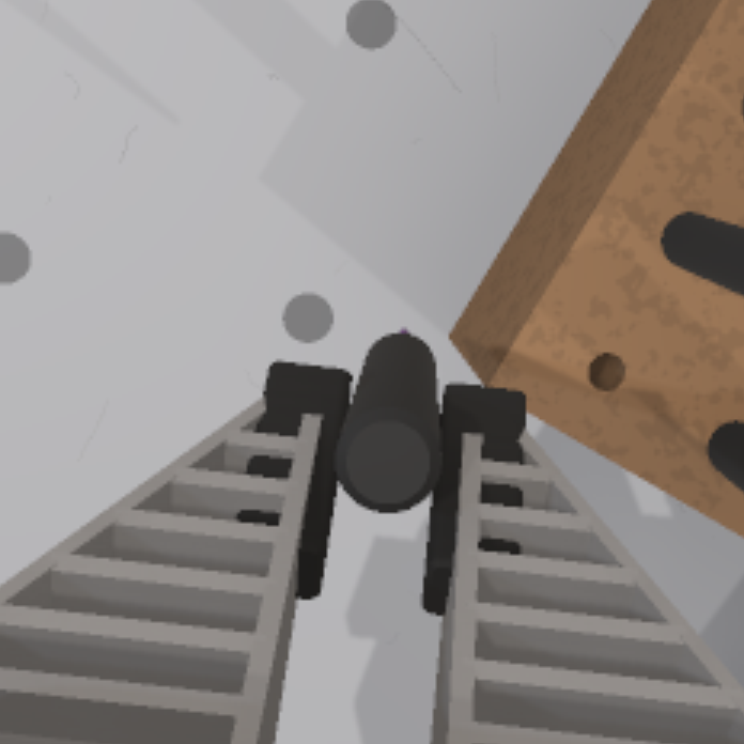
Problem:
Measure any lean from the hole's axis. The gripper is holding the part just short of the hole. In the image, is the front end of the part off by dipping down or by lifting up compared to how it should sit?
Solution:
down
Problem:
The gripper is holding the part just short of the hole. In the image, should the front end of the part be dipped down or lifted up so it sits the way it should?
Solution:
up
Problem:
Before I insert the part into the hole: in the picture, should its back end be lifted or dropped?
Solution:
Dropped
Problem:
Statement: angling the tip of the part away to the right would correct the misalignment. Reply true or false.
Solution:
false
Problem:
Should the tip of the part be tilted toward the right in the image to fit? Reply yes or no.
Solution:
no
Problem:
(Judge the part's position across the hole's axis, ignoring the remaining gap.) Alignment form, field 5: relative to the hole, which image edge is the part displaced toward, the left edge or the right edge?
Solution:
Left edge
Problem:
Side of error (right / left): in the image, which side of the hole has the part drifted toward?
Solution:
Left
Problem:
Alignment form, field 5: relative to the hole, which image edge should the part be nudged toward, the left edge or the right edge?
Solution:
Right edge
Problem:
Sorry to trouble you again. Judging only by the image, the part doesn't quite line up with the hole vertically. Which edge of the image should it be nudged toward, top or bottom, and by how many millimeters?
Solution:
Bottom, 7.2 mm
